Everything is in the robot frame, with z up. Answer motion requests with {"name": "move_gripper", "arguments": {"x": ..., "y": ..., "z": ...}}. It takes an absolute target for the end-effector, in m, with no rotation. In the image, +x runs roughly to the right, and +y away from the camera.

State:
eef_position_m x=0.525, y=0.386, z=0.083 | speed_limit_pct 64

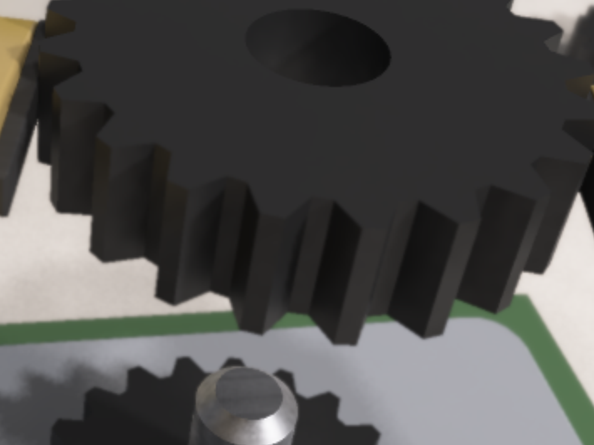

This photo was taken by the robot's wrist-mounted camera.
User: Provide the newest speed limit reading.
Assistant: 64%
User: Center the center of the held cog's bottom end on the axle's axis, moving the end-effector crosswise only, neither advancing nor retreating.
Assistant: {"name": "move_gripper", "arguments": {"x": 0.525, "y": 0.385, "z": 0.083}}
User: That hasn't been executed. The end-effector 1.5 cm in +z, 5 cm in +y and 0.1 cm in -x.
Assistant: {"name": "move_gripper", "arguments": {"x": 0.524, "y": 0.436, "z": 0.098}}
